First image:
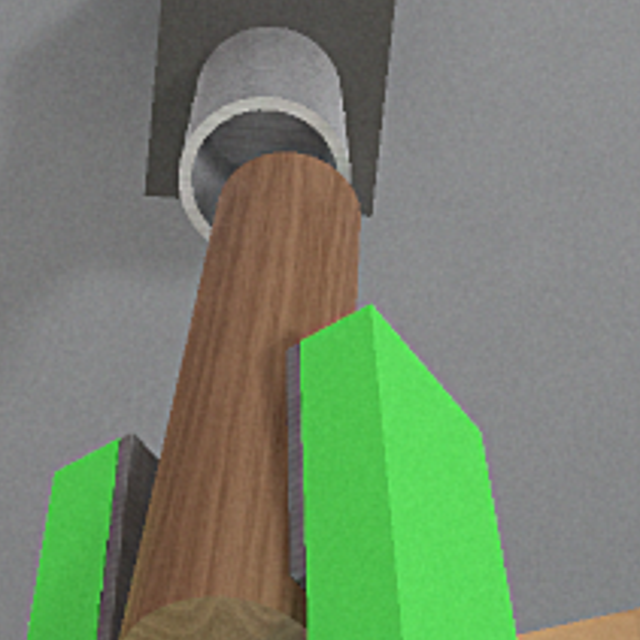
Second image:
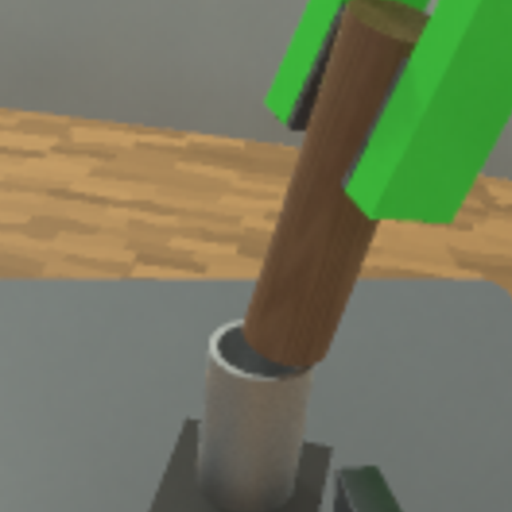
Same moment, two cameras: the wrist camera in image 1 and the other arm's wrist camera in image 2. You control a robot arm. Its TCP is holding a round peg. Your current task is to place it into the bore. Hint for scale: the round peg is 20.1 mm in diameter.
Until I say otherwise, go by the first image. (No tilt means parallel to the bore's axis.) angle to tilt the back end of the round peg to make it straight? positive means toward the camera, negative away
+9°
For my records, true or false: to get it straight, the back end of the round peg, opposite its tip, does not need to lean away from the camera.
True
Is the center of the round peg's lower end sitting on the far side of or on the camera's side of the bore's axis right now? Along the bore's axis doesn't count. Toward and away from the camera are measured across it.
Far side
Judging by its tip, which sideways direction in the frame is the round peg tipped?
Right
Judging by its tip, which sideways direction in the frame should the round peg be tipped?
Left
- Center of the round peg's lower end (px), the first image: (288, 216)
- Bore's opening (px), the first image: (264, 180)
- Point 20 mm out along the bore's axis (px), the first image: (262, 235)
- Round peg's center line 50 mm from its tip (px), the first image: (255, 462)
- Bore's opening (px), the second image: (263, 349)
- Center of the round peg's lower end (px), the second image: (285, 336)
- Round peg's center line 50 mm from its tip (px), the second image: (353, 148)
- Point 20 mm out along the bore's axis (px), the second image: (273, 272)
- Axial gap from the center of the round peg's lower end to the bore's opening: 1.9 mm
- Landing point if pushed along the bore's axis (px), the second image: (284, 343)
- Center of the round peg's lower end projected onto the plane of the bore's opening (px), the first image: (288, 211)
